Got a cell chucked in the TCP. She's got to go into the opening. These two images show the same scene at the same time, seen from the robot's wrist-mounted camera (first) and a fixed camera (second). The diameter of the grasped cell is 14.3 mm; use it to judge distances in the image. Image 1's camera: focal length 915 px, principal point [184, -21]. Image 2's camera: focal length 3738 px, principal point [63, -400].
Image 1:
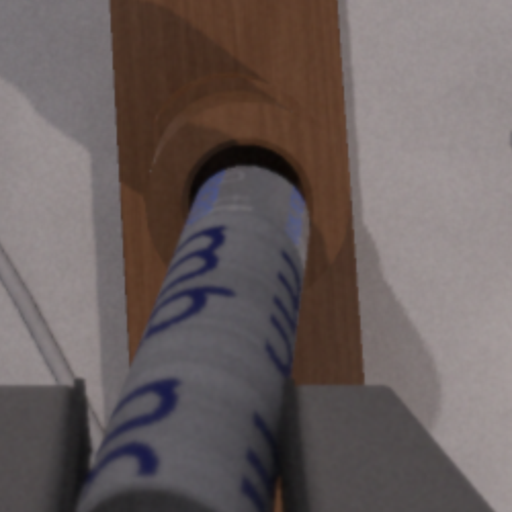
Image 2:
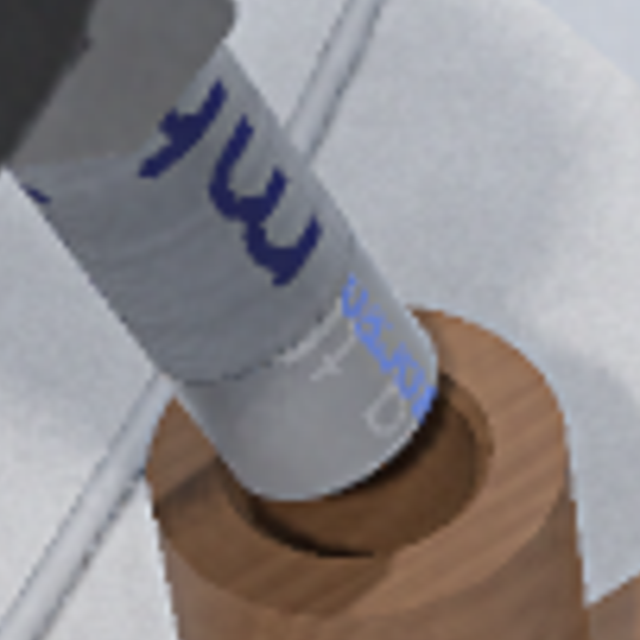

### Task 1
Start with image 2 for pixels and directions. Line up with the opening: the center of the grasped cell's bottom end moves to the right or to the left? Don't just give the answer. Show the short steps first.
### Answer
Leading end at [333, 408], opening at [355, 453]
Gap along the axis ≈ 4.5 mm
Pushed straight in, it lands at [342, 461]
Its miss has a component of 14.4 px to the left
Scale that way ≈ 16.39 px/mm
Offset = 14.4 / 16.39 = 0.9 mm
So: Right
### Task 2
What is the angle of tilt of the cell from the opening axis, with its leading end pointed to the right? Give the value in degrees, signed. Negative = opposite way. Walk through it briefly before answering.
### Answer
Leading end at [333, 408]
20 mm back along its center line: [174, 185]
If it were straight, that would be at [293, 160]
The difference has a component of 122.4 px to the left
At about 17.33 px/mm, that's 122.4 / 17.33 = 7.1 mm
Its tail end leans asin(7.1 / 20) = 21° that way, so its leading end points to the right
So: 21
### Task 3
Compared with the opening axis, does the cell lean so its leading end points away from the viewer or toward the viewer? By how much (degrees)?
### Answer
Toward, 3°
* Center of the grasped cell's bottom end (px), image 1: [250, 219]
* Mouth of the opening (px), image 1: [247, 204]
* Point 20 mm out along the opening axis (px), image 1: [260, 238]
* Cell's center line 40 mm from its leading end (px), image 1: [189, 462]
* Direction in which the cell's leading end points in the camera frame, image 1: [0.19, -0.24, 0.95]
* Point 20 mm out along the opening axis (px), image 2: [317, 210]
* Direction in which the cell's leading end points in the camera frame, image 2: [0.50, 0.74, 0.45]
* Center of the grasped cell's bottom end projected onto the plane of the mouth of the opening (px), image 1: [248, 212]
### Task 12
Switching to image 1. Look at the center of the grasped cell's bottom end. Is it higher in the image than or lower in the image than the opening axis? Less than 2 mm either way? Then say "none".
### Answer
none
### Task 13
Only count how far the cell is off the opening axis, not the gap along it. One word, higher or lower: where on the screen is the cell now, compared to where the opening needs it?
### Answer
lower
